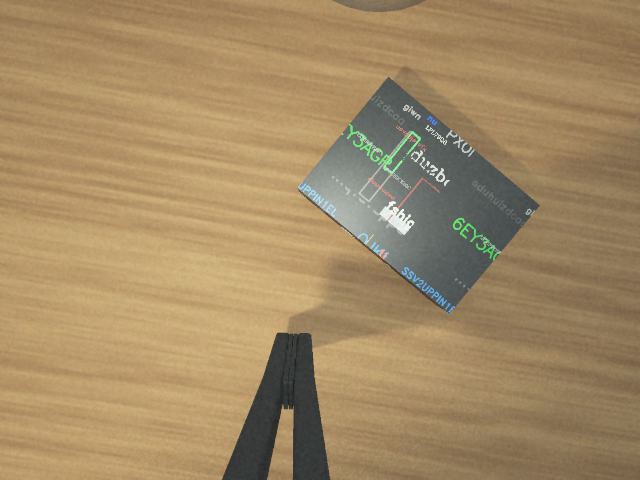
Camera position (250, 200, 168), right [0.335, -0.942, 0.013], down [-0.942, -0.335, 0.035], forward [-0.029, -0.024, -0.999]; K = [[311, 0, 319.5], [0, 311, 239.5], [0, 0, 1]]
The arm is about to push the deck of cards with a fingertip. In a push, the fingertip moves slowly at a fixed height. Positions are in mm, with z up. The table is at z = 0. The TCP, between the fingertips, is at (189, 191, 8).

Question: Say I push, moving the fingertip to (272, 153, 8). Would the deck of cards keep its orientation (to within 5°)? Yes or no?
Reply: No

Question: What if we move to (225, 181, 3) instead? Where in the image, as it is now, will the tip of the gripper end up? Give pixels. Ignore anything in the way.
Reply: (333, 284)

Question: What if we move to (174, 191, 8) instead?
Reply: (284, 372)
